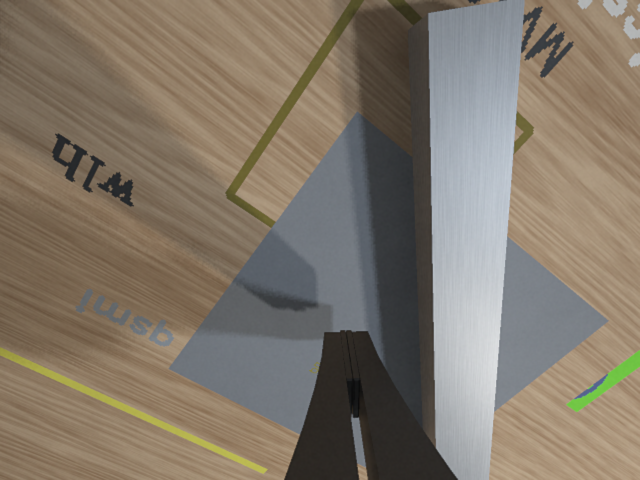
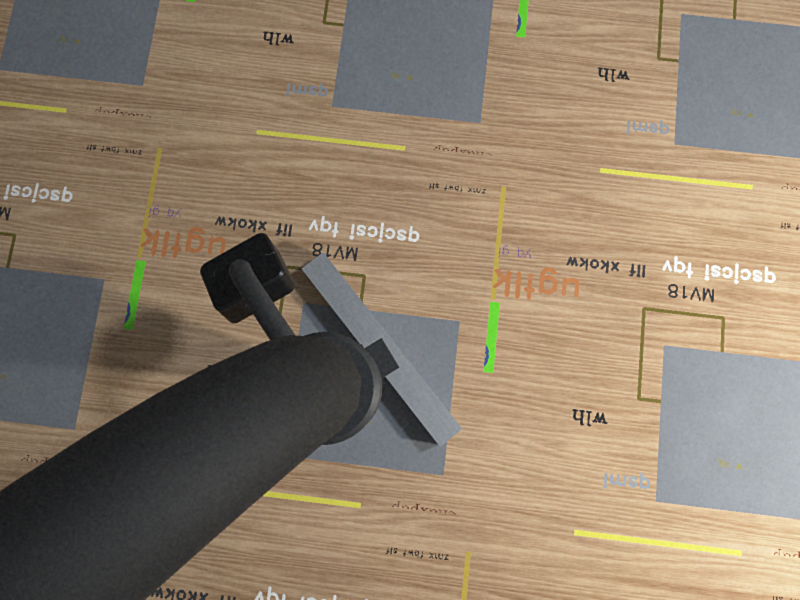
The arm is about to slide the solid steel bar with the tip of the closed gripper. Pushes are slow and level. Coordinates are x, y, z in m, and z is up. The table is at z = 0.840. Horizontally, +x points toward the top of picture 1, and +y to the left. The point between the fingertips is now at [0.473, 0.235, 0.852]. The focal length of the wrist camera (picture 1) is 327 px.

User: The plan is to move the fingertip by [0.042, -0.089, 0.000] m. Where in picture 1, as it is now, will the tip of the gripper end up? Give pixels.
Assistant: [607, 244]

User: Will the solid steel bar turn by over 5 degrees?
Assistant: Yes
